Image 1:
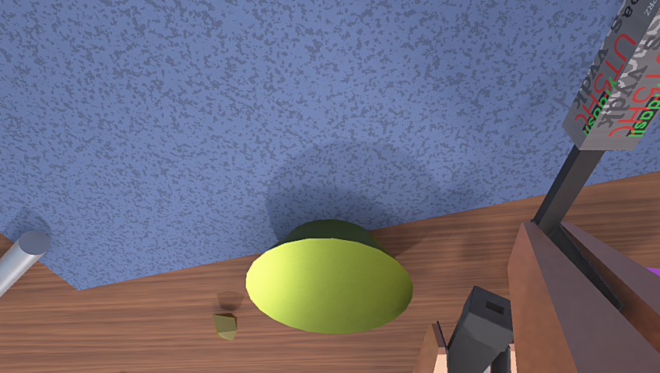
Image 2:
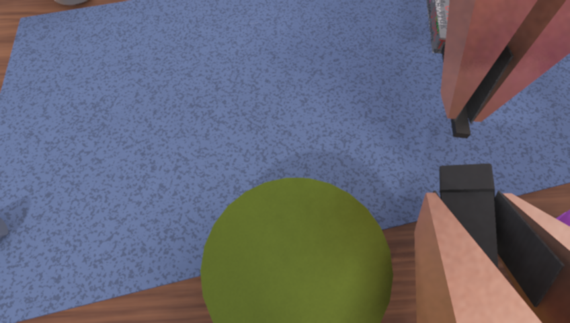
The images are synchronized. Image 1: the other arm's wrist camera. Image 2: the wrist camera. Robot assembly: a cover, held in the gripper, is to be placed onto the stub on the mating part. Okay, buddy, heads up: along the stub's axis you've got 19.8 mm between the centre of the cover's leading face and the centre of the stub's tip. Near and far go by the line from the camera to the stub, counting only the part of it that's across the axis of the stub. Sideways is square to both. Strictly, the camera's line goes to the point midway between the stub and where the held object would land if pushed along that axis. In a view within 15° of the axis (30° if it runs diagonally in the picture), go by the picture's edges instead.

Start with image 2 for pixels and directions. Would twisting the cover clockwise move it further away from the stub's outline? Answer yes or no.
No
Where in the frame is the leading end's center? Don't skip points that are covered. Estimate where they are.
(465, 176)
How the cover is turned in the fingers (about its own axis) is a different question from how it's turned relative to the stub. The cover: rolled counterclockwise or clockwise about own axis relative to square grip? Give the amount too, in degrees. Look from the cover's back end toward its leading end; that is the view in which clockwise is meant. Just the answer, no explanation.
Counterclockwise, 24 deg
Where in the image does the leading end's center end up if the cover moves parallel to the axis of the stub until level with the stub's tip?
(458, 131)
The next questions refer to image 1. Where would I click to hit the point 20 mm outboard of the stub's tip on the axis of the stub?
(499, 300)
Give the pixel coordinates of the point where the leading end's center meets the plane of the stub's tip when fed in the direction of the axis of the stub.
(514, 274)
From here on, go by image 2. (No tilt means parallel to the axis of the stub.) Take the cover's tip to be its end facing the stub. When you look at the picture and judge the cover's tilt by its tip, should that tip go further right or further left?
The tip should go further left.
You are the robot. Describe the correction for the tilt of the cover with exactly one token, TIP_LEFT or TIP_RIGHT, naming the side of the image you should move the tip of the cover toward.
TIP_LEFT
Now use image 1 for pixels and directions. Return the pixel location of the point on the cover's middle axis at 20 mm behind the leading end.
(474, 341)
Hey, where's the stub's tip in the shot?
(519, 267)
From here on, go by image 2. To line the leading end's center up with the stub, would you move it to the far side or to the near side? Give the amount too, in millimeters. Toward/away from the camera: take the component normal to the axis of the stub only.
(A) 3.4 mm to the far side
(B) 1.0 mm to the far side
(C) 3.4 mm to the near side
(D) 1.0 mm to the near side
A
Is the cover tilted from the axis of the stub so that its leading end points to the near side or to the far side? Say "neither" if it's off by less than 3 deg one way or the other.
Far side
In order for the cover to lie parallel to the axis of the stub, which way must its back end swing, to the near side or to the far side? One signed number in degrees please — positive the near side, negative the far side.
-11
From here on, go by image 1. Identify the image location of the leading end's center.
(494, 307)
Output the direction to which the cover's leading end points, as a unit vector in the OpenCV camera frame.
[0.15, -0.80, -0.58]
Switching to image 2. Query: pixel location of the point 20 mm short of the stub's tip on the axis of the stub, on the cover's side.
(468, 180)
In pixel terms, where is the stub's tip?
(461, 135)
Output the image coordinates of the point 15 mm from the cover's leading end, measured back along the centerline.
(467, 211)
